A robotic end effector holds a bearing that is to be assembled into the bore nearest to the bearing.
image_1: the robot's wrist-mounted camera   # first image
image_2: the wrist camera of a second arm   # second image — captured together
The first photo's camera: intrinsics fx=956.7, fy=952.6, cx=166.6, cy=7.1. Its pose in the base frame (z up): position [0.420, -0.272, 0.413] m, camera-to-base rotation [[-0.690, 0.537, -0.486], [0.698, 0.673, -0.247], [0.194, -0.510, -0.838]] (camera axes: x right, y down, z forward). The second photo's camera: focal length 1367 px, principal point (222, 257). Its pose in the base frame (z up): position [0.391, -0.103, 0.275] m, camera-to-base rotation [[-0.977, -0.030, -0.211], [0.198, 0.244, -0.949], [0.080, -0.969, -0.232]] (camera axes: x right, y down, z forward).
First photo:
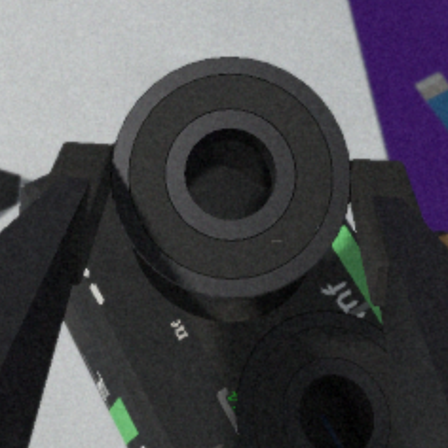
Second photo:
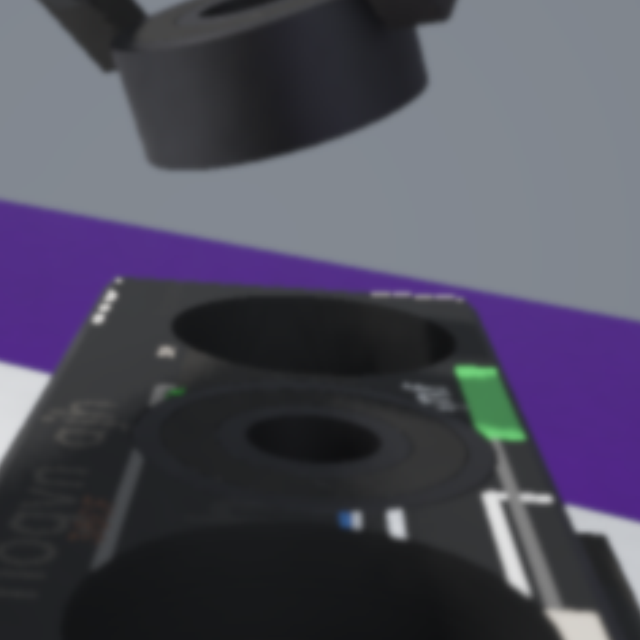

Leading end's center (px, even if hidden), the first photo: (229, 181)
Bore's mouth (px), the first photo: (223, 224)
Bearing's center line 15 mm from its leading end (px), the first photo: (230, 174)
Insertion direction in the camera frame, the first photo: [-0.17, 0.50, 0.85]
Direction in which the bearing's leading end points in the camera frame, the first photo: [0.05, 0.26, 0.96]
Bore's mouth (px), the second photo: (313, 331)
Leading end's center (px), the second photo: (285, 115)
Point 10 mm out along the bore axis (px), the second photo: (317, 263)
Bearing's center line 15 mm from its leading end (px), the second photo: (256, 11)
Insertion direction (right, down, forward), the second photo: [-0.05, 0.97, 0.23]
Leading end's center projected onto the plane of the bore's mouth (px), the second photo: (272, 326)
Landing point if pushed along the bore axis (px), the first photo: (197, 231)
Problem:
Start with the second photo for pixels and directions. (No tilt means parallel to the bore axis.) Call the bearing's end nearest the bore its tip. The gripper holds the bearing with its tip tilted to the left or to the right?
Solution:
The tip is tilted to the right.
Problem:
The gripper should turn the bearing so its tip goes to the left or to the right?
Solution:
So the tip goes to the left.
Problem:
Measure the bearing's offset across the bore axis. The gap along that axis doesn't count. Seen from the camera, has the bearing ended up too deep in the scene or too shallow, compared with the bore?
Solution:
Too deep
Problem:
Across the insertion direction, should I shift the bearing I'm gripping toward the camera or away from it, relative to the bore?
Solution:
I should shift it toward the camera.
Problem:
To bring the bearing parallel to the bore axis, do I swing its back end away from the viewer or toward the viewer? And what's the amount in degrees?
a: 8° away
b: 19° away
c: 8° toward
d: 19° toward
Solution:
a
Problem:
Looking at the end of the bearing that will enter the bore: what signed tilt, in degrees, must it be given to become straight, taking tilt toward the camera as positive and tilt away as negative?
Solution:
8°
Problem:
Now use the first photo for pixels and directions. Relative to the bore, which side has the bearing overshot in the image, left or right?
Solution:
Left
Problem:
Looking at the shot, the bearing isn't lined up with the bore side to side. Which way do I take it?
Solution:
Right
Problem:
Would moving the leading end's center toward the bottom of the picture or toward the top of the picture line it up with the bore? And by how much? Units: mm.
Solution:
Up, 1.9 mm
